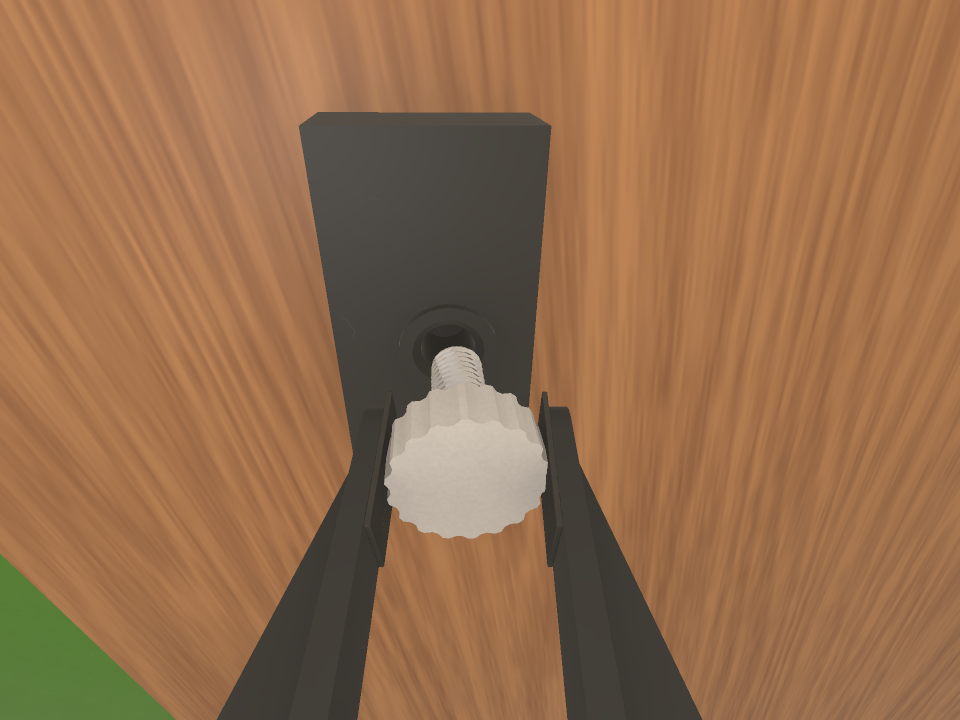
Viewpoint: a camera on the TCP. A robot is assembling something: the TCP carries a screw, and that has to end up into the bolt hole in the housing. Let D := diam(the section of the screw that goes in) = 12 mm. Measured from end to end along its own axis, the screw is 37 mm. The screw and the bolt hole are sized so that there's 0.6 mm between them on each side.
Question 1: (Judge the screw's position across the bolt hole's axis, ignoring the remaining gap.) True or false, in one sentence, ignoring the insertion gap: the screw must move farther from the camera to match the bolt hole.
False, it must not move farther from the camera.
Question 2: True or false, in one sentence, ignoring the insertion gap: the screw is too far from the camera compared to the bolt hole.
True, it is too far from the camera.
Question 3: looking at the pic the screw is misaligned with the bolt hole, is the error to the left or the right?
to the right
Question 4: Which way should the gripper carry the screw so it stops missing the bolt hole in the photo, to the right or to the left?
It should carry it to the left.
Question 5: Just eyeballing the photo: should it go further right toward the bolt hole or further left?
It should go further left.
